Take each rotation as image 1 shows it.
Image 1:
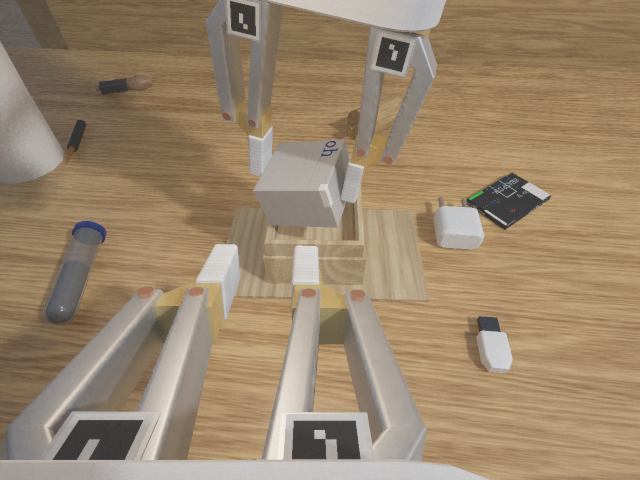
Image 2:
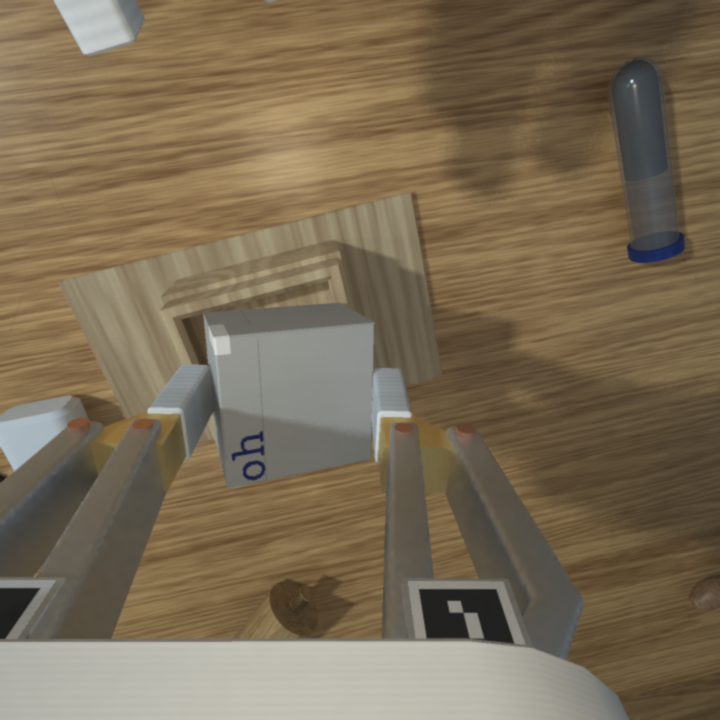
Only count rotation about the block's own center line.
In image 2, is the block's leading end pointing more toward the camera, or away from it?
Away
